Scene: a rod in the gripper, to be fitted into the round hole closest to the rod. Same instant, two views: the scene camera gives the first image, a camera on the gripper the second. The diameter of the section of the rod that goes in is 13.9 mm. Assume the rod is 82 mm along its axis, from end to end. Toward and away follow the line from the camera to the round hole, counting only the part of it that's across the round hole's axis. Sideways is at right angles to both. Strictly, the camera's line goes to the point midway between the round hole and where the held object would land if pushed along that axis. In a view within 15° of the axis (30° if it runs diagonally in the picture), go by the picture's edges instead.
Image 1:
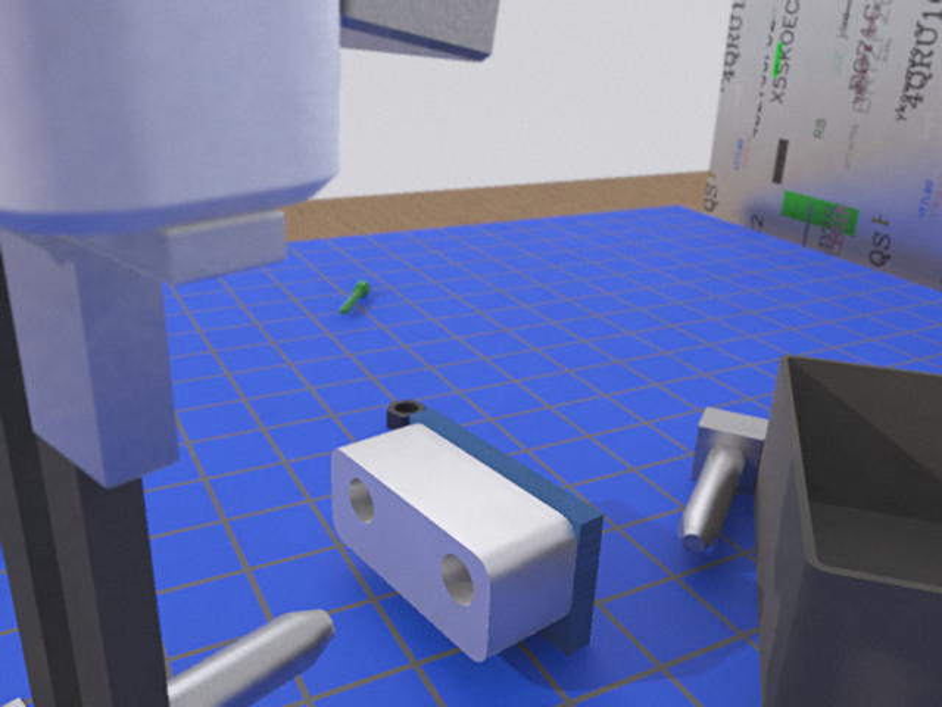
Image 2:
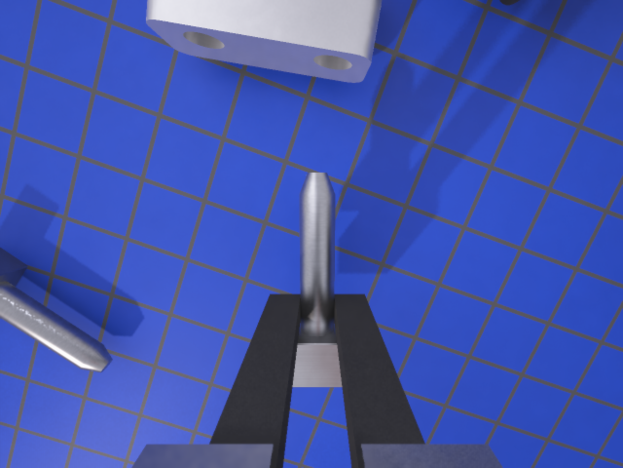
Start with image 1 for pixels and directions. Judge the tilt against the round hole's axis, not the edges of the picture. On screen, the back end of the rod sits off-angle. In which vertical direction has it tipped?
Down
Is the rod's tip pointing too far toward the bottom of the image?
No
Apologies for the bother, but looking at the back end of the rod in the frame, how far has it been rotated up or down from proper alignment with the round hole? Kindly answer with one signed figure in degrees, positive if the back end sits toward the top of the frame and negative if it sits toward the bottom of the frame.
-6.3°
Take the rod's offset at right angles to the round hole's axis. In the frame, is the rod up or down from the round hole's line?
It's up from the line in the frame.
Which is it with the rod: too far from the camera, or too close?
Too close to the camera, 4.4 mm.
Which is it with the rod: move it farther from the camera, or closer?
Move it farther from the camera, 4.4 mm.
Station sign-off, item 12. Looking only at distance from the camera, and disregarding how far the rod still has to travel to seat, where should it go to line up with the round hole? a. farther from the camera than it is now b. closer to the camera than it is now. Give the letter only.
a
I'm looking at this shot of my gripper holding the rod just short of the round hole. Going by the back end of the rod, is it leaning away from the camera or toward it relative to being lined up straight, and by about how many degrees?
Toward the camera, 6.6°
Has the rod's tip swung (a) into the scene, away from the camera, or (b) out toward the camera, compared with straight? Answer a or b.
a
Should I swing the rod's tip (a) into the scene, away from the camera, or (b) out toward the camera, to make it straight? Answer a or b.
b
